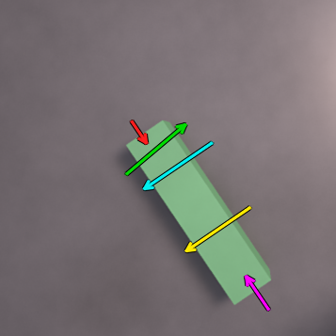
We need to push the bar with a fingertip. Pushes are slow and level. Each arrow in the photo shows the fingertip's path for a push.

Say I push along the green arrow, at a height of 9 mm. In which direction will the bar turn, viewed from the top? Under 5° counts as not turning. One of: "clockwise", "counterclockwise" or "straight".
clockwise
